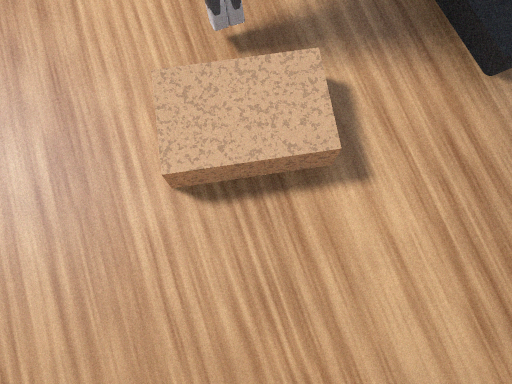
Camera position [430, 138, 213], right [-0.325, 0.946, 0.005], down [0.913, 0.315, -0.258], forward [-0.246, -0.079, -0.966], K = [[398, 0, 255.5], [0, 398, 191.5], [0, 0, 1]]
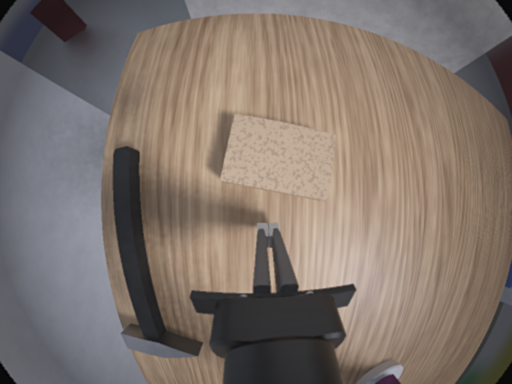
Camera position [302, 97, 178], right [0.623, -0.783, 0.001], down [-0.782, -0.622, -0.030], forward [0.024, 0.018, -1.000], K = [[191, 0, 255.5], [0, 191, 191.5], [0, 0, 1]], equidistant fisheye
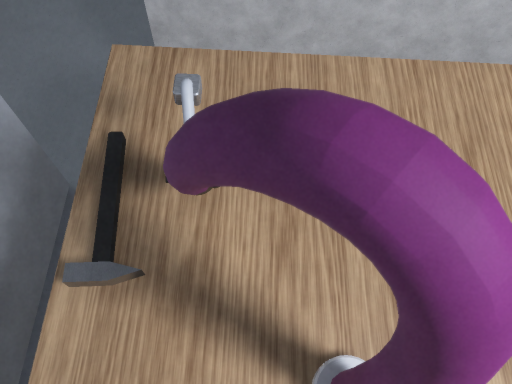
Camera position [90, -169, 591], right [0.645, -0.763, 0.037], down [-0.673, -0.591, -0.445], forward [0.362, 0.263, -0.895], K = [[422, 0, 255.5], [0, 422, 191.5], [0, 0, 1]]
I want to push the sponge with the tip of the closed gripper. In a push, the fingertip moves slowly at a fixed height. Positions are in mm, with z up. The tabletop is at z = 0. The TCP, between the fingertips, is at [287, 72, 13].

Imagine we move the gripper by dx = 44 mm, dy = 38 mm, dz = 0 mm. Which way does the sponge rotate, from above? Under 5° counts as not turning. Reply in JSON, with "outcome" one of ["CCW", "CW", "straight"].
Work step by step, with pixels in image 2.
The push goes from [267, 228] to [264, 162].
In image 2, it goes mostly up.
The center of mass is at [279, 158].
The push's line passes left of the center of mass.
Pushing up, left of the center of mass, turns it clockwise.
Answer: {"outcome": "CW"}

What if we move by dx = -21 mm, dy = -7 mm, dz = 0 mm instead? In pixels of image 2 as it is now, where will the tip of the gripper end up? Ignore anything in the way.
[259, 252]

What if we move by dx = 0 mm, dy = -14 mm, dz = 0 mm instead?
[280, 238]

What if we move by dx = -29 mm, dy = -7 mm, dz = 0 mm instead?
[253, 258]

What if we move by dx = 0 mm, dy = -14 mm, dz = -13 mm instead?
[278, 235]

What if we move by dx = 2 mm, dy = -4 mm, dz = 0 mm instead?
[272, 229]
